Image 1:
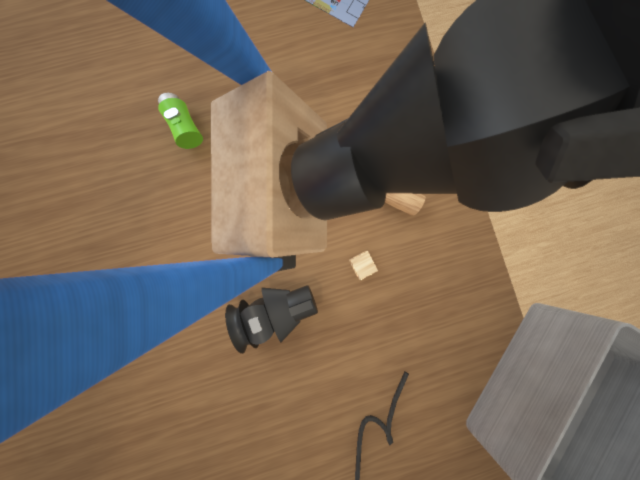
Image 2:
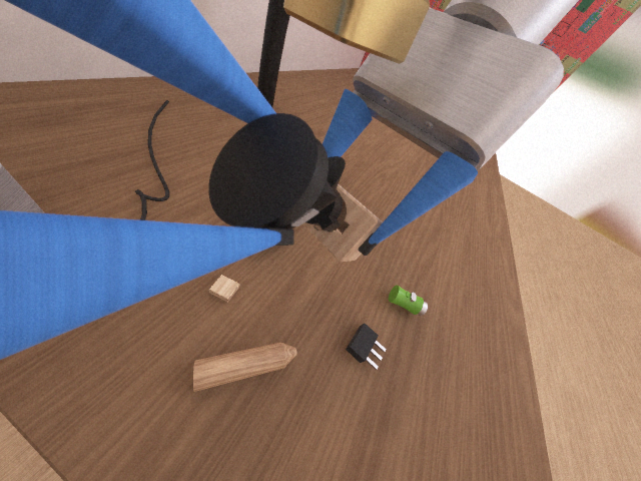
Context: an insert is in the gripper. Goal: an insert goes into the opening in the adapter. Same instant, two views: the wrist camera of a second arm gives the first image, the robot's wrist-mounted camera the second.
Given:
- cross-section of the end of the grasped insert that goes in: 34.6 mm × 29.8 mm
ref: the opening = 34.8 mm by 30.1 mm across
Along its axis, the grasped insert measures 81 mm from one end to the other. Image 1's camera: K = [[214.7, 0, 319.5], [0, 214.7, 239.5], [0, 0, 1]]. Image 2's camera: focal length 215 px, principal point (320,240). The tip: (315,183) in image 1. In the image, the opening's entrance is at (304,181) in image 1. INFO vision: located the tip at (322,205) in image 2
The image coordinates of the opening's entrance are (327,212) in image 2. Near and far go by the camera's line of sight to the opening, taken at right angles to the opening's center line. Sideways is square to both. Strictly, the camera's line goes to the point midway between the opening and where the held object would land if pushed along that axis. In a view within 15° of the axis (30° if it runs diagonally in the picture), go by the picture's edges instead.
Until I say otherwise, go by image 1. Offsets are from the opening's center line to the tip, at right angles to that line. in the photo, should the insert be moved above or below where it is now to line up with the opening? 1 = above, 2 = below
1
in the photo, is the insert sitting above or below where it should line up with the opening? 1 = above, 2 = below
2
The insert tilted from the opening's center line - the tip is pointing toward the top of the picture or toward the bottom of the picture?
Down
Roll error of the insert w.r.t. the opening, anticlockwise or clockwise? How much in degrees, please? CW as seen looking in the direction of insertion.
Clockwise, 17°
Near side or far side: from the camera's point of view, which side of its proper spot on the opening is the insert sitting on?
Near side
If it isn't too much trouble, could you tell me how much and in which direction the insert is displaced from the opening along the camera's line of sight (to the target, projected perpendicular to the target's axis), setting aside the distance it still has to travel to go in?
3.4 mm toward the camera
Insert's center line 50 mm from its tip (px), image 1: (472,128)
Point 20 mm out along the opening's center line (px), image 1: (348,174)
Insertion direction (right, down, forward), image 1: [-0.86, -0.01, 0.51]
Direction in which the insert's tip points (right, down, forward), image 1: [-0.81, 0.13, 0.57]
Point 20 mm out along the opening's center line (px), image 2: (314,207)
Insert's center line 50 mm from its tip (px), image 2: (293,190)
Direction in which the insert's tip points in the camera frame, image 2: [0.31, 0.00, 0.95]
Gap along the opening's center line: 7.5 mm
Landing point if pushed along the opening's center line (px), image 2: (327,207)
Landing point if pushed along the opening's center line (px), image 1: (300,185)
